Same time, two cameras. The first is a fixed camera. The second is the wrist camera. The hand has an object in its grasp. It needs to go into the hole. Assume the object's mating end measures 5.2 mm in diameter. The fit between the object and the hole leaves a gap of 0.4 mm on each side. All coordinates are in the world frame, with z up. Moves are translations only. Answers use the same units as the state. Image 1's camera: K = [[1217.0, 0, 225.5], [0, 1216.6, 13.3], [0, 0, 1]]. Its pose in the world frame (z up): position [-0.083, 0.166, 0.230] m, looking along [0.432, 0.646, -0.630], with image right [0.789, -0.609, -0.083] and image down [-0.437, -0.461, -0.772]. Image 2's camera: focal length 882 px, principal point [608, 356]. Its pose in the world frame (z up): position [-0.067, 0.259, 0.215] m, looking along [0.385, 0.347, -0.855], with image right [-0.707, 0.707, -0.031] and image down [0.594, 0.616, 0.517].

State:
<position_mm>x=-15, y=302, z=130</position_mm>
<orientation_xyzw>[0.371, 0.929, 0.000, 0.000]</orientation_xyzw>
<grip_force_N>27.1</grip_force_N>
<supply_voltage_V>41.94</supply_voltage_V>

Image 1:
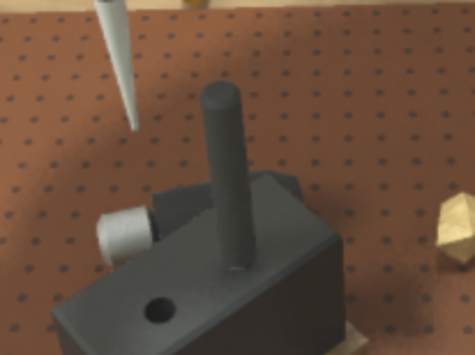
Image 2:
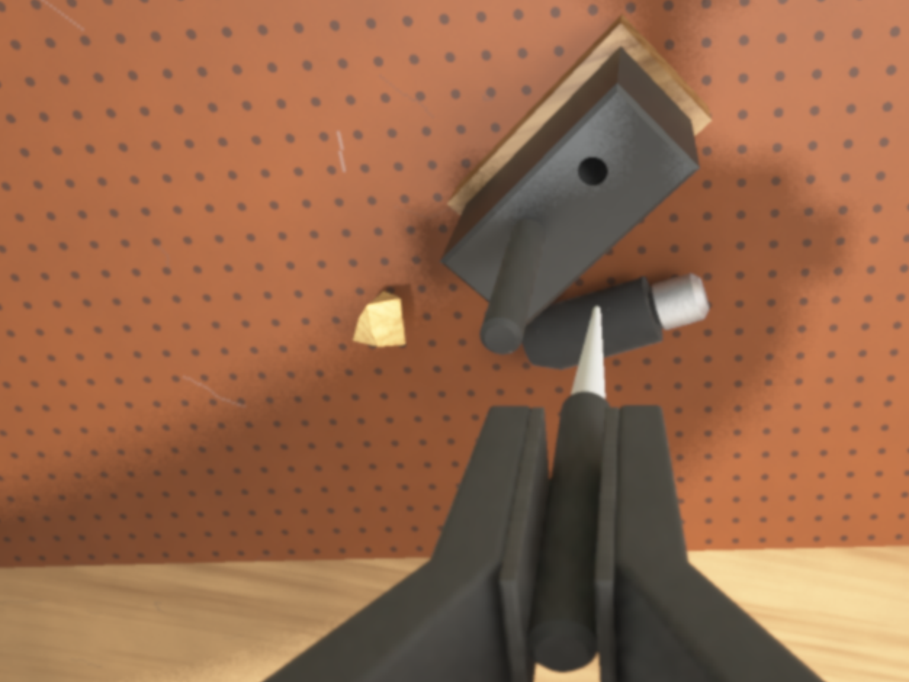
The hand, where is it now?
x=-15, y=302, z=130
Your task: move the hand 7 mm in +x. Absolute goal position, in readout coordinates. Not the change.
x=-8, y=302, z=130
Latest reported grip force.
27.1 N
